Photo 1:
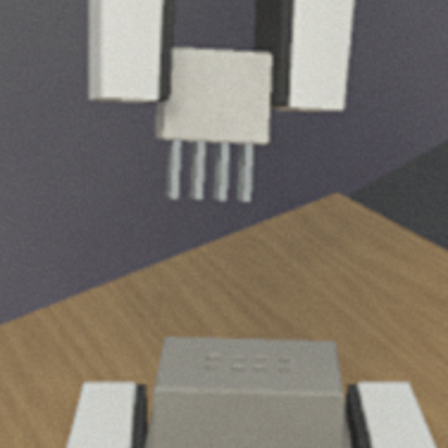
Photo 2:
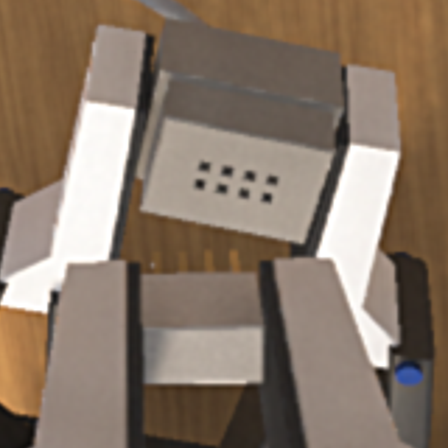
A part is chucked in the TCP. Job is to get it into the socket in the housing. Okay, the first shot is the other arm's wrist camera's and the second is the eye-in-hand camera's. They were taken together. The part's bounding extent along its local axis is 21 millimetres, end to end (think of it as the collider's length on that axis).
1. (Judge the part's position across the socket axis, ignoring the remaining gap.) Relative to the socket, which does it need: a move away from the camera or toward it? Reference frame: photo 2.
away

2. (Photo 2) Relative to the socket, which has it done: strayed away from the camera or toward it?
toward

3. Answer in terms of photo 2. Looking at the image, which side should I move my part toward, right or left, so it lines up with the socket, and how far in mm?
Right, 5.5 mm

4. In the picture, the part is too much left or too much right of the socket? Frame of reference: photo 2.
Too much left

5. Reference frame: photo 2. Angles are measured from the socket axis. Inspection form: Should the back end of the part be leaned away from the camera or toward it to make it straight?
The back end should be leaned 13° away from the camera.

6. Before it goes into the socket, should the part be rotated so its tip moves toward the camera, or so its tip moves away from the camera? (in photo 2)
It should be rotated so its tip moves toward the camera.

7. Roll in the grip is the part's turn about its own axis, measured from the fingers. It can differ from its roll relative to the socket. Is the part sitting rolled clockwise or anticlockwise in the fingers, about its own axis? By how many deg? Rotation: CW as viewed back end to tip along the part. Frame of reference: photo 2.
0°

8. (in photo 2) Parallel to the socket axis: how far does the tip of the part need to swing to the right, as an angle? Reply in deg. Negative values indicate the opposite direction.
+4

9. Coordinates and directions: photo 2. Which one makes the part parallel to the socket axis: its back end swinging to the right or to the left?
left

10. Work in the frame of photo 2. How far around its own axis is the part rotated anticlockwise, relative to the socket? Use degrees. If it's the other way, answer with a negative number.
+12

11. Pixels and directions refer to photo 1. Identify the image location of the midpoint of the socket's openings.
[249, 363]

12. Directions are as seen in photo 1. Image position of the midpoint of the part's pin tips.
[207, 199]

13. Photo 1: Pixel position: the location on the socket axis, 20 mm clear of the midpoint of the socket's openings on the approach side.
[251, 230]

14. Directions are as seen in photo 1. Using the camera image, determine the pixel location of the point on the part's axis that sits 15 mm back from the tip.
[212, 95]

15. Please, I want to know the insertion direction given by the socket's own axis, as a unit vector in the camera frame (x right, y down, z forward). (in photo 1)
[-0.01, 0.98, 0.18]

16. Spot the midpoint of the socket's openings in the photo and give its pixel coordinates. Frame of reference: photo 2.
[236, 182]

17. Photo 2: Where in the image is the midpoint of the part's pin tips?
[195, 266]

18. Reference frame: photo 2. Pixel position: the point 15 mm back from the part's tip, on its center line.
[200, 327]

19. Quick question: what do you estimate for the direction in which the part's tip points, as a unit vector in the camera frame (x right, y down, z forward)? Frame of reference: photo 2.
[0.01, -0.26, 0.96]

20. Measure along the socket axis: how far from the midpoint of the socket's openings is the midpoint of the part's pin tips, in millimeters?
23.5 mm

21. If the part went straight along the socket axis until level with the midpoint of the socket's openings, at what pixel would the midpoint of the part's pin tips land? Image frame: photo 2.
[200, 156]

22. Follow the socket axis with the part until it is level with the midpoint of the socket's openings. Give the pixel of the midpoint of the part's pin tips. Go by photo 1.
[206, 352]
